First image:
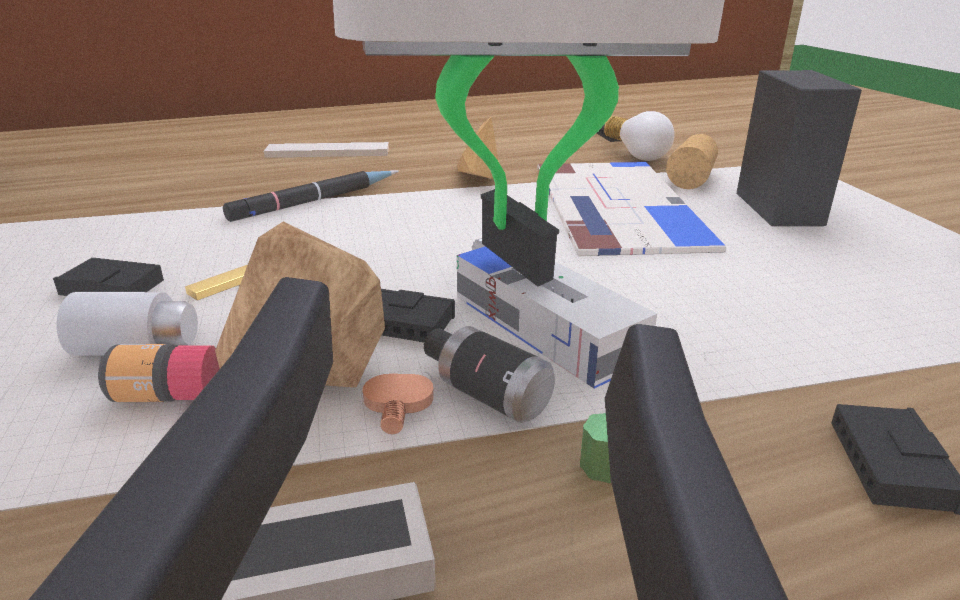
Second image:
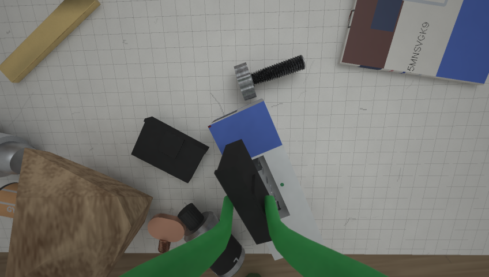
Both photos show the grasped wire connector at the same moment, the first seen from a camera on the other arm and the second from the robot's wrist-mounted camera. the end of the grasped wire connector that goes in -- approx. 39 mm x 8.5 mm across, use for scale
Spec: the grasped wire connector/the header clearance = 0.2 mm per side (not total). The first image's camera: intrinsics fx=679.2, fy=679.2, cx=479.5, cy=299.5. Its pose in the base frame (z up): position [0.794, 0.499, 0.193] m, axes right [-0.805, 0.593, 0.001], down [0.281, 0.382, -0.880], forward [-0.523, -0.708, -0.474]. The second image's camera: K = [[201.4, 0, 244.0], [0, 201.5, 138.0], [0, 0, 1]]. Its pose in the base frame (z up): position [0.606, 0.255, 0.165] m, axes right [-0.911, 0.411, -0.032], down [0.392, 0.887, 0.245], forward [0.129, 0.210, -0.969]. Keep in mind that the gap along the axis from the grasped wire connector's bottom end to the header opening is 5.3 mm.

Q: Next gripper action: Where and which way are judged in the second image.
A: Tilt the grasped wire connector's rear end 3 deg to the right and 10 deg toward the viewer, pivoting on its leading end. Shift the grasped wire connector 9.7 mm to the right and 12.9 mm away from the viewer. Then push it straight in.
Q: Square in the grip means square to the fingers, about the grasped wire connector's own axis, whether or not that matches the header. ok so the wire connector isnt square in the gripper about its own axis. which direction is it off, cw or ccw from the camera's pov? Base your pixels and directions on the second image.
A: ccw
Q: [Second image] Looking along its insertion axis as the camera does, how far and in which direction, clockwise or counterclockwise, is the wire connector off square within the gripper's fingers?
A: It's 24° counterclockwise off square in the fingers.
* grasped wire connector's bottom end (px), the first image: (516, 261)
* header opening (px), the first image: (548, 282)
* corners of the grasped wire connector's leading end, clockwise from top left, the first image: (481, 244), (496, 238), (553, 280), (537, 287)
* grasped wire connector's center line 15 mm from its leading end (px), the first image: (517, 232)
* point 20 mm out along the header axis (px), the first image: (550, 238)
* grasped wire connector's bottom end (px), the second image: (250, 173)
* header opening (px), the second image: (269, 189)
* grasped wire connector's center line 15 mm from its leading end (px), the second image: (248, 192)
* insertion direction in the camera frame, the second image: [0.03, -0.24, 0.97]
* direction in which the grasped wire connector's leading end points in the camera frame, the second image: [0.07, -0.41, 0.91]
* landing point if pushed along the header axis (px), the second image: (250, 169)
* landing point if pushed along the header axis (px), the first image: (516, 272)
